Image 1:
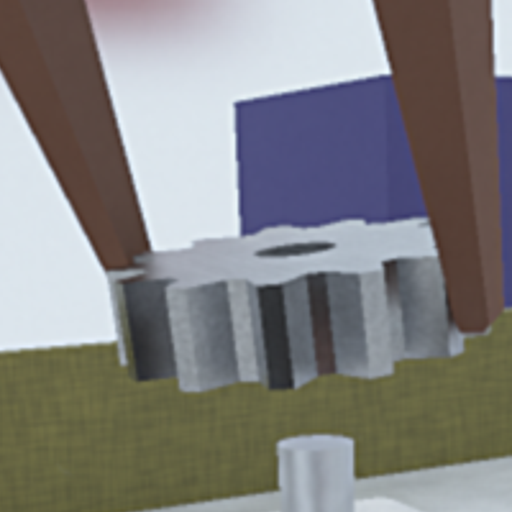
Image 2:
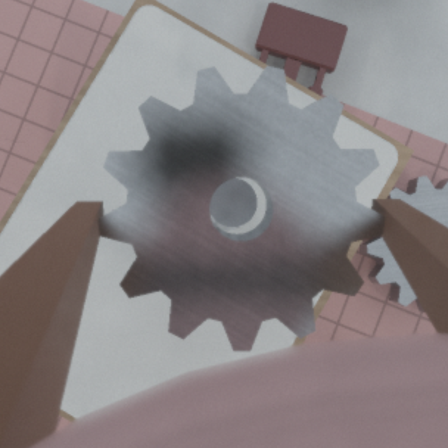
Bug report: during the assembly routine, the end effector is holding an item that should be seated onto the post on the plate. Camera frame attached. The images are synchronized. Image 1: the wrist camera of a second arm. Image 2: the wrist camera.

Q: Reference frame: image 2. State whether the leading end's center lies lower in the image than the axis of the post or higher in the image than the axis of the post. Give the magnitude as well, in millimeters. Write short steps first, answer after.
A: Leading end at (237, 205), post at (232, 202)
Gap along the axis ≈ 17.1 mm
Pushed straight on, it lands at (232, 209)
Its miss has a component of 7.0 px toward the bottom of the picture
Scale that way ≈ 3.97 px/mm
Offset = 7.0 / 3.97 = 1.8 mm
Answer: 1.8 mm lower

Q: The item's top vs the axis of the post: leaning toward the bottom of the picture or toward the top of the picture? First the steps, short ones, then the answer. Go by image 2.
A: Leading end at (237, 205)
10 mm back along its center line: (239, 207)
If it were straight, that would be at (240, 201)
The difference has a component of 5.9 px toward the bottom of the picture
At about 4.65 px/mm, that's 5.9 / 4.65 = 1.3 mm
Its top leans asin(1.3 / 10) = 7° that way, so its leading end points toward the top of the picture
Answer: Down

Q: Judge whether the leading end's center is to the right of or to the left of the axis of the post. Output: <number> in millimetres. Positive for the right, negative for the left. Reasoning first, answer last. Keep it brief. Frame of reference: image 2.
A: Leading end at (237, 205), post at (232, 202)
Gap along the axis ≈ 17.1 mm
Pushed straight on, it lands at (232, 209)
Its miss has a component of 0.4 px to the right
Scale that way ≈ 3.98 px/mm
Offset = 0.4 / 3.98 = 0.1 mm
Answer: 0.1
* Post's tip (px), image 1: (315, 442)
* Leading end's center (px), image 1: (305, 341)
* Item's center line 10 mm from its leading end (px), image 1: (298, 281)
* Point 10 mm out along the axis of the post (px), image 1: (313, 383)
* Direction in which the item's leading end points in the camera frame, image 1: [0.10, 0.95, 0.29]
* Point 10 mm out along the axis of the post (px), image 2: (234, 199)
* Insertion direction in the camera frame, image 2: [0.00, 0.06, 1.00]
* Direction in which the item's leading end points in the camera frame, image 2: [0.00, -0.06, 1.00]
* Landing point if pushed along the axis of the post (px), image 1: (309, 444)

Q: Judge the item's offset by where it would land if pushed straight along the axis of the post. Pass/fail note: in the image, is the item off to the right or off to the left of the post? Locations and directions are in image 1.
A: Off to the left

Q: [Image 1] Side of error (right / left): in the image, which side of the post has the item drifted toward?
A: Left

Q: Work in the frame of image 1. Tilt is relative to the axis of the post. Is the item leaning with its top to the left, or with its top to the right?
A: Top to the left

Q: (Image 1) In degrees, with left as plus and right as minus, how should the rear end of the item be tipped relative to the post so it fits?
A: -4°
